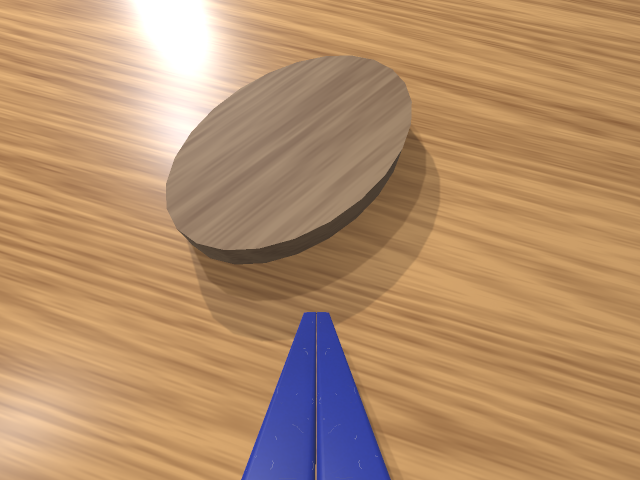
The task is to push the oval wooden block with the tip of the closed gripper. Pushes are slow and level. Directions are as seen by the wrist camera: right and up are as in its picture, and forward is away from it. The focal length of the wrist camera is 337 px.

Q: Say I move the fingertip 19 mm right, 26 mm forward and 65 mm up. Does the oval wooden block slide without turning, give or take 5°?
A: No.

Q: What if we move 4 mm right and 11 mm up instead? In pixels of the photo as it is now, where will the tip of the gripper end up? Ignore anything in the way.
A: [326, 292]

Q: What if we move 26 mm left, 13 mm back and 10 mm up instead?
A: [248, 301]

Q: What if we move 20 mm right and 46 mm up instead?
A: [364, 207]

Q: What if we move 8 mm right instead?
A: [334, 319]

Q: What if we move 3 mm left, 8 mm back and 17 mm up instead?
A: [309, 279]
